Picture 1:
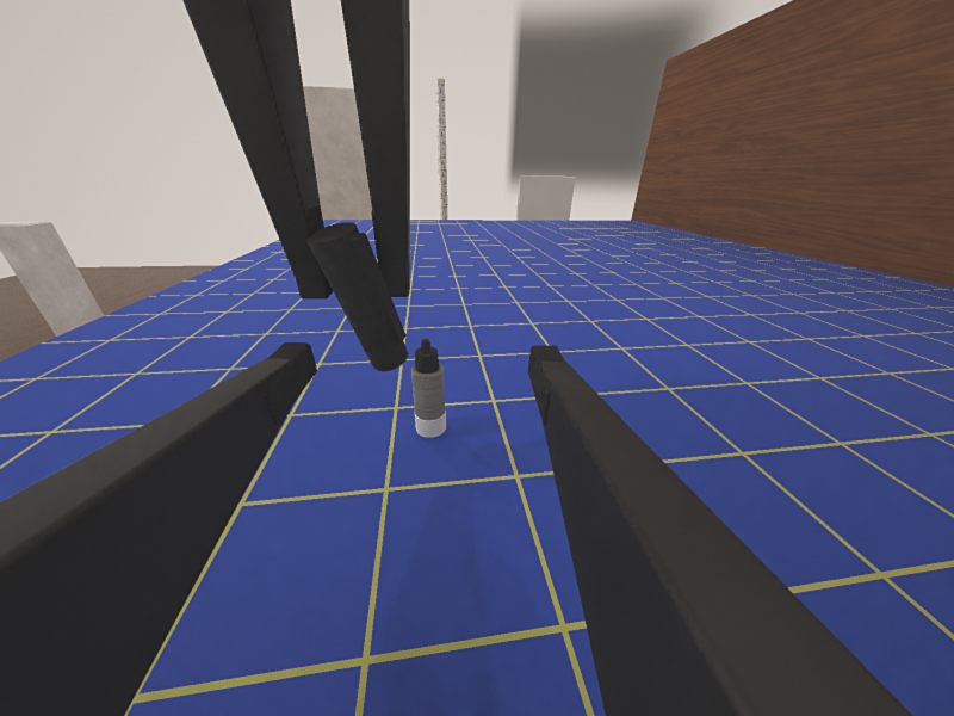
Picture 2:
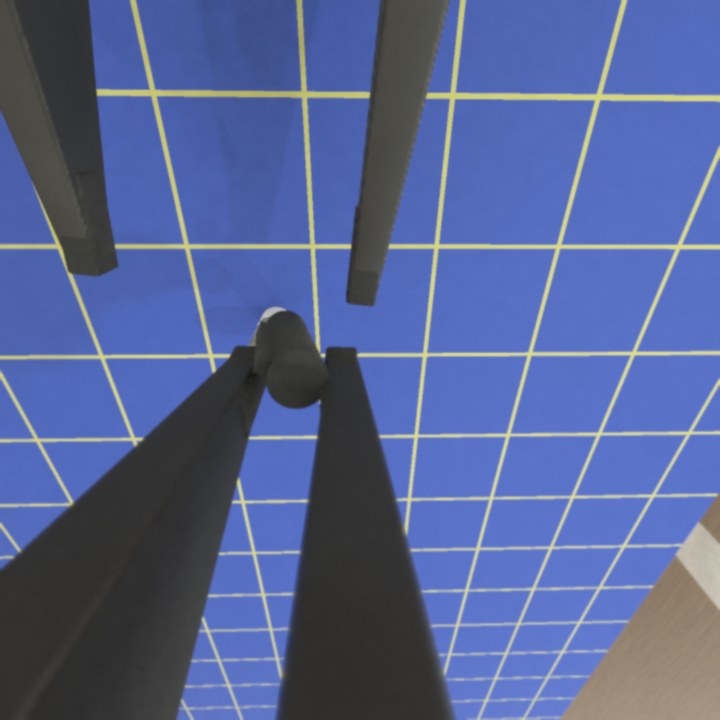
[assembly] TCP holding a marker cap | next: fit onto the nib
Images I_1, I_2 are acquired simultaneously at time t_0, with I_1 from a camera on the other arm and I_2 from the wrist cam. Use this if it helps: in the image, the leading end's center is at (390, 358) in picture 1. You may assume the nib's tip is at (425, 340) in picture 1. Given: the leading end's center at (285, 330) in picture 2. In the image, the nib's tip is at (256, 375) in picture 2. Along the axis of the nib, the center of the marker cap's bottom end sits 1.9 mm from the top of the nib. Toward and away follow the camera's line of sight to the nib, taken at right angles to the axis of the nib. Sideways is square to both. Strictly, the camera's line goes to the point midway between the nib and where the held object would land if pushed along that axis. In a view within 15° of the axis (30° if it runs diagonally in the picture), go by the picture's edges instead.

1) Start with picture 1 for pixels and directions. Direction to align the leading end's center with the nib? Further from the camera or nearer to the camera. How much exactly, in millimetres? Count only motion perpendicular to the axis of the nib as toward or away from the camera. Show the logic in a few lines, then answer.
Picture 1: leading end at (390, 358), nib at (425, 340)
Picture 2: leading end at (285, 330), nib at (256, 375)
Let g be the gap along the axis, d the offset away from picture 1's camera, and s the offset to the right in picture 1
s ≈ -13.3 mm
In picture 1 it looks -5.8 mm out along the axis: 0.9 g + 0.43 d + 0.02 s = -5.8
In picture 2 it looks 3.3 mm across the axis (right is positive): 0.49 d - 0.87 s = 3.3
Solving: g = 1.9 mm, d = -16.9 mm
Answer: 16.9 mm further
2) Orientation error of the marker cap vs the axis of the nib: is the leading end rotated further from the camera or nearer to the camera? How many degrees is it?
11 degrees further
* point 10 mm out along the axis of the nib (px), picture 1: (424, 316)
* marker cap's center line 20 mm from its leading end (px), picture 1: (368, 310)
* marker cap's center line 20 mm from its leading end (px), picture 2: (290, 347)
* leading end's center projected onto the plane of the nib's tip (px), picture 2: (286, 327)
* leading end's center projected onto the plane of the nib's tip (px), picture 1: (391, 363)
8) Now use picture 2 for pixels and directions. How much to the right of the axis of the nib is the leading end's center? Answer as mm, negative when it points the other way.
3.8
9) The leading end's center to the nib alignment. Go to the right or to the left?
left
